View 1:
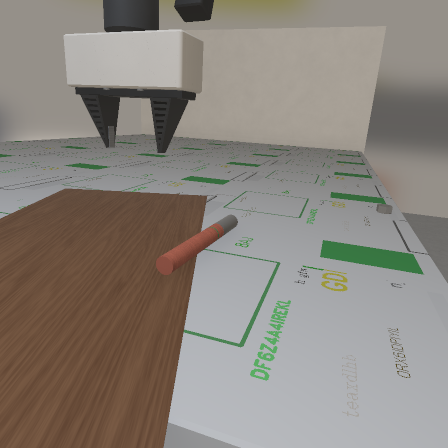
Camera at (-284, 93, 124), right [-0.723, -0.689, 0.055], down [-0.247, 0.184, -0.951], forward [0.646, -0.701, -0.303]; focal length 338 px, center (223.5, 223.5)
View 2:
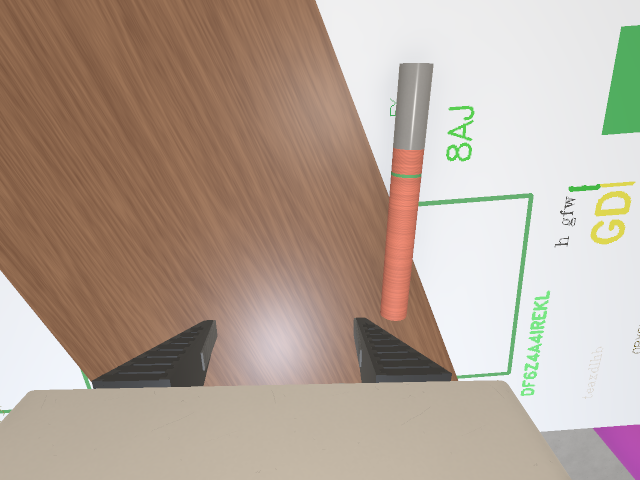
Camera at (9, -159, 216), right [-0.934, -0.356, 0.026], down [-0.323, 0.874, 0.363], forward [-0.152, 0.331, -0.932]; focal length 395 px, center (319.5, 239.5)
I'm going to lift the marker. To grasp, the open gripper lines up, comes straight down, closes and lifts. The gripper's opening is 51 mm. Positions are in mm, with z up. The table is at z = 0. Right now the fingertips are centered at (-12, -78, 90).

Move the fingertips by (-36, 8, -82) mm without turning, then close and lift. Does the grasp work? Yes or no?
No

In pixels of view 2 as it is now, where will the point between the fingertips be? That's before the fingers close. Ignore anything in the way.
(346, 276)

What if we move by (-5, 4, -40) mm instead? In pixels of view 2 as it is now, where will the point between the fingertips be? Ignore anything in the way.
(297, 289)

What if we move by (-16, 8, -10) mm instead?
(317, 340)
